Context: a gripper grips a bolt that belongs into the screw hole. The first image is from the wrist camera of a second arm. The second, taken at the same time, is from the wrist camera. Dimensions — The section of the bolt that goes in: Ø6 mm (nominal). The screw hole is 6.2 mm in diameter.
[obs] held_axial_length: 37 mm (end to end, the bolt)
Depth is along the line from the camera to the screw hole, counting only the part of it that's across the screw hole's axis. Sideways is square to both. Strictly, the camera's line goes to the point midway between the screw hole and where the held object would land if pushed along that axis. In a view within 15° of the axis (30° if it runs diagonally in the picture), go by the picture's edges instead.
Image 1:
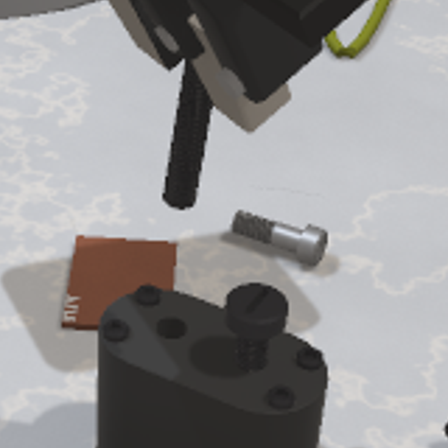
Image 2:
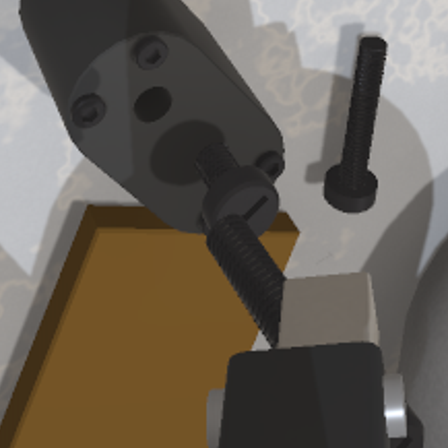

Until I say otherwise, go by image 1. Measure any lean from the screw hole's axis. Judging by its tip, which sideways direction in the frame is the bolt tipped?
Left
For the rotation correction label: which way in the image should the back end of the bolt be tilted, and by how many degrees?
Left, 5°
